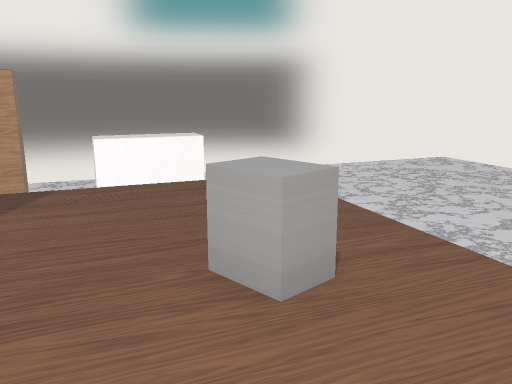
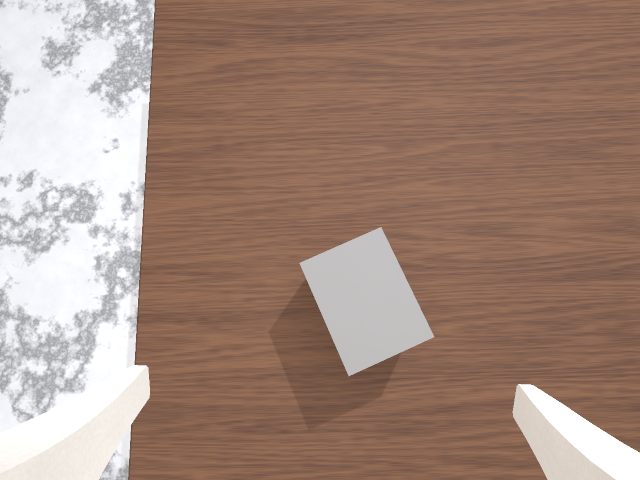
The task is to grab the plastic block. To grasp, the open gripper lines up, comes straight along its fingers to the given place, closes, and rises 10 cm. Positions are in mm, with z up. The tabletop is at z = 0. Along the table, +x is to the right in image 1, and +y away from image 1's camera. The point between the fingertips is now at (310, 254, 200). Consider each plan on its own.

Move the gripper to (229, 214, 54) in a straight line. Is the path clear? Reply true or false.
false

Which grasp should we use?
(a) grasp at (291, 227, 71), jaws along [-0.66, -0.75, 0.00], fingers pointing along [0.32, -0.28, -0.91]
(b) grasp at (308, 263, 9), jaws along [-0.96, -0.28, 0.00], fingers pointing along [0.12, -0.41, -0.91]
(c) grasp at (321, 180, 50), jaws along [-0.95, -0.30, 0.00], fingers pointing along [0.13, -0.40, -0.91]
(a)

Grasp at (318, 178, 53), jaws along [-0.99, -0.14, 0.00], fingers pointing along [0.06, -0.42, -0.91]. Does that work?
No.

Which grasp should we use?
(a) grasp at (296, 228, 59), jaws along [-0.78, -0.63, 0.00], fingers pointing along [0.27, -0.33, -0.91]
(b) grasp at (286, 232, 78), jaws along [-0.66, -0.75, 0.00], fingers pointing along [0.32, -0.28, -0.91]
(a)

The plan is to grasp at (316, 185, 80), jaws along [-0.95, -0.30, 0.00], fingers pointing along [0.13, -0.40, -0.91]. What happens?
The fingers miss it, and close on air.

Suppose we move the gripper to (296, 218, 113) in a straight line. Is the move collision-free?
Yes.

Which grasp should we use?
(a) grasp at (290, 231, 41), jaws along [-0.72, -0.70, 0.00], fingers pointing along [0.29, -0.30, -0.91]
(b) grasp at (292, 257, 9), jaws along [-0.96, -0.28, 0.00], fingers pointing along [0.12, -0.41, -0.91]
(a)

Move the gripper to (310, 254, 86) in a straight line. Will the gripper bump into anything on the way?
No.
